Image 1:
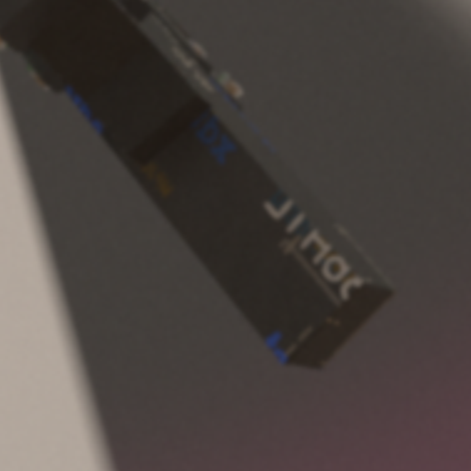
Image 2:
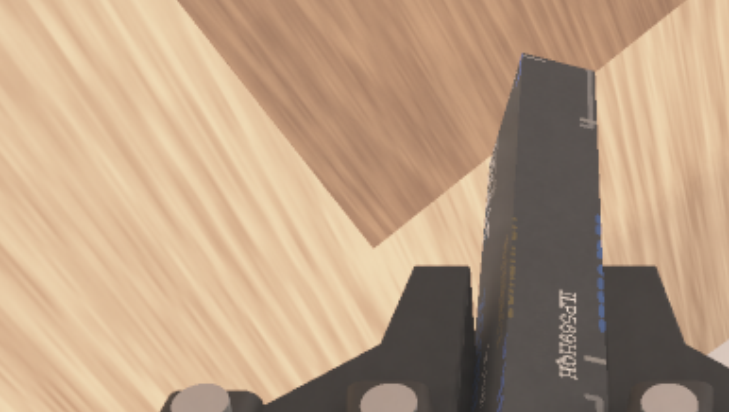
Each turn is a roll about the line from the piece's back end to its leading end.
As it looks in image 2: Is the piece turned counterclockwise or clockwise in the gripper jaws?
Clockwise
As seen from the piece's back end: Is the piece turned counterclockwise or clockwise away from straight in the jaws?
Clockwise
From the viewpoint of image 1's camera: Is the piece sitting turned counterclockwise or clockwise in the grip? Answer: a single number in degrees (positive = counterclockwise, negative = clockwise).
16
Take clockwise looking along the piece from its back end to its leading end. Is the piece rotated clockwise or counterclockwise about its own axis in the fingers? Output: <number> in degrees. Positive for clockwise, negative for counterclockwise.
16
